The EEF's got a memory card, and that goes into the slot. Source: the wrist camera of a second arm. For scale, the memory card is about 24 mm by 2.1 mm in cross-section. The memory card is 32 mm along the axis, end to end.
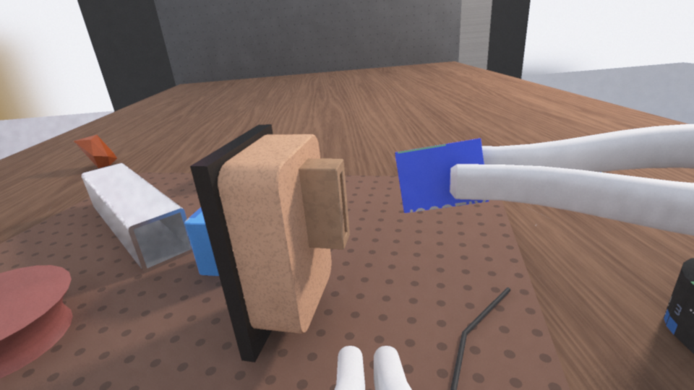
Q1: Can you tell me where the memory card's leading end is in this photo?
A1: (399, 182)

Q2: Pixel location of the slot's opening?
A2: (343, 205)

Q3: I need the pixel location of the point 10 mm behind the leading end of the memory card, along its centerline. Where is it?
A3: (425, 178)

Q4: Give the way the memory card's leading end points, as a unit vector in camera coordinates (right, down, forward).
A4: [-0.97, 0.15, 0.17]

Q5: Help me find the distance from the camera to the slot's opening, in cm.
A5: 13.8 cm

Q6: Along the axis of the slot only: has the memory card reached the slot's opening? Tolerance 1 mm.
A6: No

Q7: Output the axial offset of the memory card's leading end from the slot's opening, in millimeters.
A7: 19.5

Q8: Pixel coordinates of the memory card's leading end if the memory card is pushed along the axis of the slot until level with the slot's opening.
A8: (350, 181)

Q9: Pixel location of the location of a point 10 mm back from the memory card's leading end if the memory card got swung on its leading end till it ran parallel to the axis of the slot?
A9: (425, 183)

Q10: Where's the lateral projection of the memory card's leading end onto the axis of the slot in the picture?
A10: (396, 206)

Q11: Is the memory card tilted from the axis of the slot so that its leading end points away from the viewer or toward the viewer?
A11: Toward

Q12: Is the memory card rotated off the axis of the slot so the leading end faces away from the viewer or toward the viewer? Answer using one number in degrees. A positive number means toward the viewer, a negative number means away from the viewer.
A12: +2.9

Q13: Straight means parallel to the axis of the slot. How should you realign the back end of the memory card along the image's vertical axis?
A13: Tilt it down

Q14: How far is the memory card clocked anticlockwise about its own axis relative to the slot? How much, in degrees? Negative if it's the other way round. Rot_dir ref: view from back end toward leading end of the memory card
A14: -17.0

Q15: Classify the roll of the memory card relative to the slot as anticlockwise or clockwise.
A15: Clockwise

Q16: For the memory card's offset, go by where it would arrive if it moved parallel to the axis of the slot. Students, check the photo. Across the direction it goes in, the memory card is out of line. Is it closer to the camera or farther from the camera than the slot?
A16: Farther

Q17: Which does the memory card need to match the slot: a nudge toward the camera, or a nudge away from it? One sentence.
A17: It needs a nudge toward the camera.

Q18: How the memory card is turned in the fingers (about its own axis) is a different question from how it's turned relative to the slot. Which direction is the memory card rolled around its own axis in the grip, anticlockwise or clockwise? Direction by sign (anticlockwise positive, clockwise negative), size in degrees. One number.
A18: -24.4
